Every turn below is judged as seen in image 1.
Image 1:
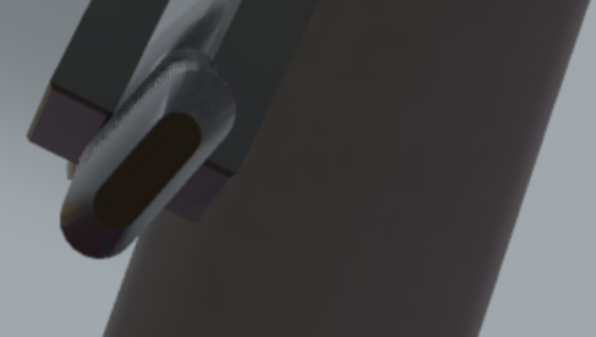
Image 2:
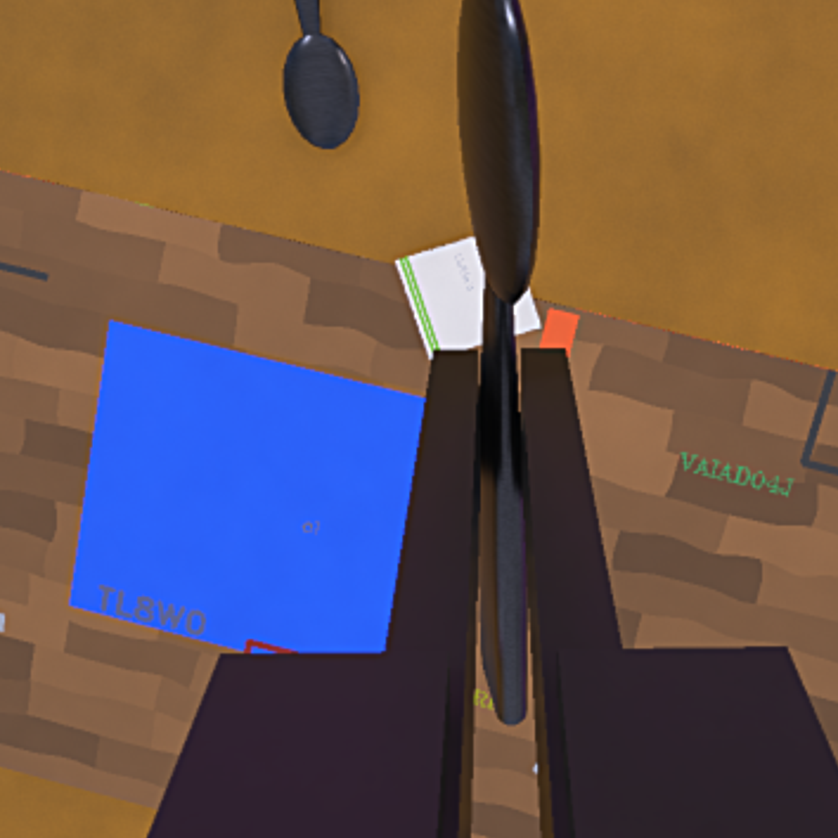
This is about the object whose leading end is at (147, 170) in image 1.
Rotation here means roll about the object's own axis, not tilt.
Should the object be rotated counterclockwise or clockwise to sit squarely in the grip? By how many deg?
counterclockwise, 15°
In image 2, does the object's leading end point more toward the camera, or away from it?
away
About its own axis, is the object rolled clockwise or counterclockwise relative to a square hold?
clockwise
